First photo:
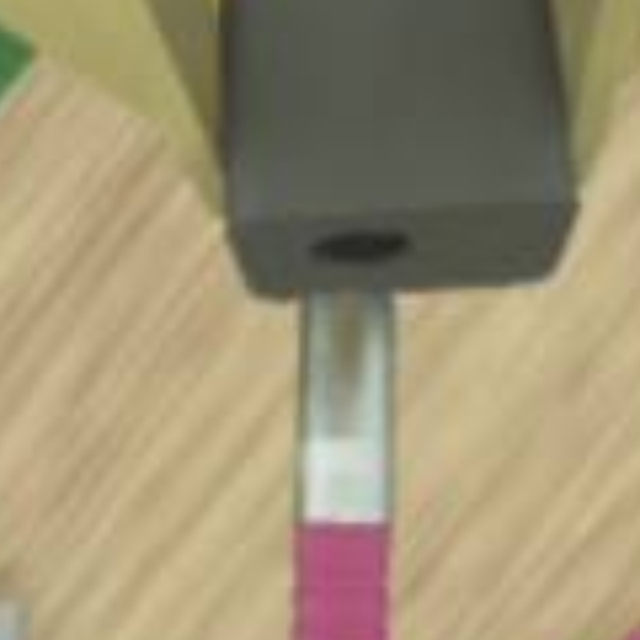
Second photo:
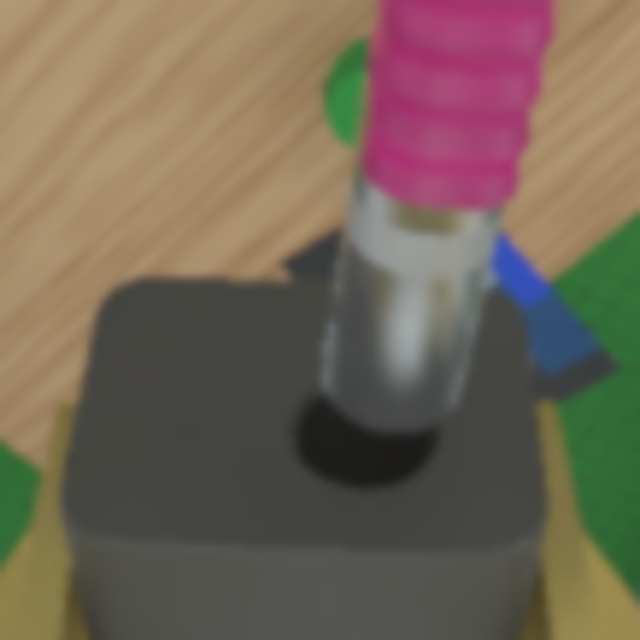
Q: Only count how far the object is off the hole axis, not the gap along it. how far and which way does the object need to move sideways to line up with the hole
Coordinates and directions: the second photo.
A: 1.4 mm left
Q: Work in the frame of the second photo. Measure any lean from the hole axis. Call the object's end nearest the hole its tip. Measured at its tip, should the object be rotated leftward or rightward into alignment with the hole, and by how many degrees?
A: Rightward, 5°
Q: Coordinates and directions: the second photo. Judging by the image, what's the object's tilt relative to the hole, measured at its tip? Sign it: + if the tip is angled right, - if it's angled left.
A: -5°
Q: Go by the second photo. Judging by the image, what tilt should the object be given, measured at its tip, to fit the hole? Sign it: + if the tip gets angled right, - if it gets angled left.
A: 5°
